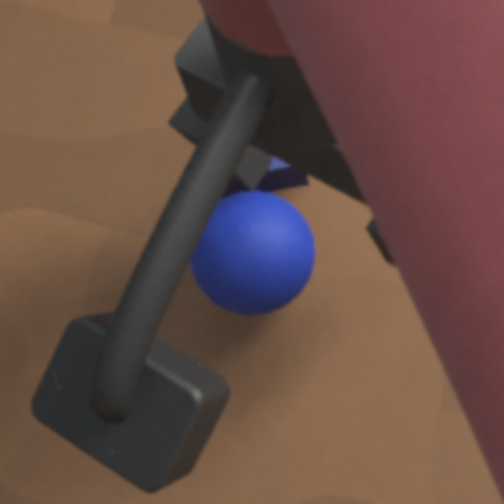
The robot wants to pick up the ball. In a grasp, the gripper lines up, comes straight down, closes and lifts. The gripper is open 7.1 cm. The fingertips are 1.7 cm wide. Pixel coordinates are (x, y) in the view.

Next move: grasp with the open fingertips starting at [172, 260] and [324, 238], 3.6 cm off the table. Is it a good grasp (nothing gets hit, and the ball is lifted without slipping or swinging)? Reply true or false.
true
